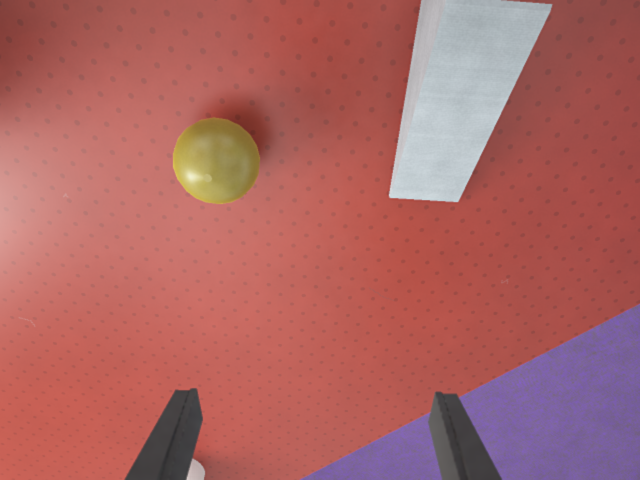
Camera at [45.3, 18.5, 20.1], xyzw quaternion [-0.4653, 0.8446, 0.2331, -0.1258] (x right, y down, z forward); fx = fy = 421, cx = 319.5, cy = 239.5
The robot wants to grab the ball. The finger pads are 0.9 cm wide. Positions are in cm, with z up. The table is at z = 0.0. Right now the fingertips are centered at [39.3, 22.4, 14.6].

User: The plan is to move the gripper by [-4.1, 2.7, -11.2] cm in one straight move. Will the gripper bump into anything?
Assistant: No

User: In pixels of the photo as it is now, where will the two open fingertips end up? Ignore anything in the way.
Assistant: [270, 275] and [364, 277]

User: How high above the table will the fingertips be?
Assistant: 3.4 cm

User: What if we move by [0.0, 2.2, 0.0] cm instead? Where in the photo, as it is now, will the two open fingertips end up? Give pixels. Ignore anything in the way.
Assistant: [123, 438] and [338, 441]
